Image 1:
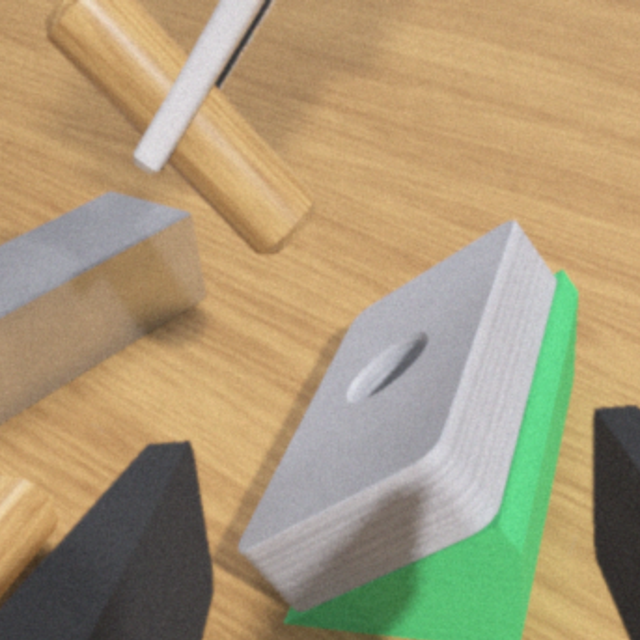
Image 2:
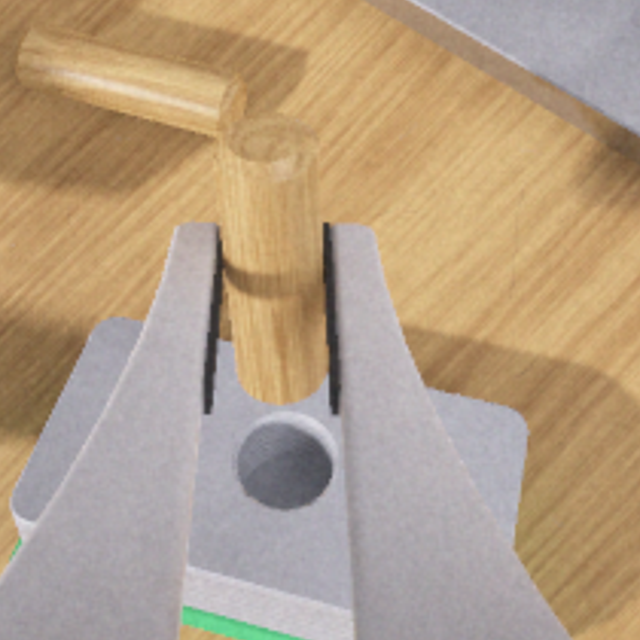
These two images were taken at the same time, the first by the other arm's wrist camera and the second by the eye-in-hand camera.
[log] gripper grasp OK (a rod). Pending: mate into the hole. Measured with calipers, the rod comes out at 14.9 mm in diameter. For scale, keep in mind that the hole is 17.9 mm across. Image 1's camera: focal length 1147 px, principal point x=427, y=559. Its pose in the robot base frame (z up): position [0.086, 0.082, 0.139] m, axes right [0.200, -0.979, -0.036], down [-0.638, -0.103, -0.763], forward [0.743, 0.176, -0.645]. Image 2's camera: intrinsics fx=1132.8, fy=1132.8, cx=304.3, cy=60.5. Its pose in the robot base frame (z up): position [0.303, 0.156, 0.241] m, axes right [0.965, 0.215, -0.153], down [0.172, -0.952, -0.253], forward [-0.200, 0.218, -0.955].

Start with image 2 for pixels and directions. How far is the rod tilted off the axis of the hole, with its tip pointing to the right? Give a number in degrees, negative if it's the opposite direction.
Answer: 2
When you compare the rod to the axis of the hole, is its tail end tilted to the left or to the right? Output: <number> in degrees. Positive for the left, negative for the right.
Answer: 2
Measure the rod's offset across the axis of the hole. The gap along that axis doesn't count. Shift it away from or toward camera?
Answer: Away
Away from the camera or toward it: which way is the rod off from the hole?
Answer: toward
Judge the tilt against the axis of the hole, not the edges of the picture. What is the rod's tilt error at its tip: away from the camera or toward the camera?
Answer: The tip is off by 5° toward the camera.
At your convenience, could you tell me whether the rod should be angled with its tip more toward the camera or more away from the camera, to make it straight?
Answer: Away
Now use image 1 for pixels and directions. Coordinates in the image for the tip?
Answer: x=293, y=232
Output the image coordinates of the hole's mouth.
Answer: x=387, y=366
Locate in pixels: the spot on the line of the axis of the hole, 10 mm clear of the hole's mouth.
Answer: x=354, y=326
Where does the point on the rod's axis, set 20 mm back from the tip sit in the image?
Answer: x=211, y=145
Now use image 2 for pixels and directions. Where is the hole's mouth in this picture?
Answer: x=285, y=459
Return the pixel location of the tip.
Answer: x=282, y=374
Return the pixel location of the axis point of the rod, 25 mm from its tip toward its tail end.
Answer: x=274, y=268
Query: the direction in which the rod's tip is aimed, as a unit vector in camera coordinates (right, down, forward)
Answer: [0.04, 0.80, 0.59]
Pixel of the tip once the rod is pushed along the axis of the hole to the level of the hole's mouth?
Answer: x=285, y=470
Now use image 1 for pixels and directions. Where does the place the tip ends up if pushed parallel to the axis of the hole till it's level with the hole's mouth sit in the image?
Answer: x=395, y=360
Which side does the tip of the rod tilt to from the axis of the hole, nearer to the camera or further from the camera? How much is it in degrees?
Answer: Further, 1 degree
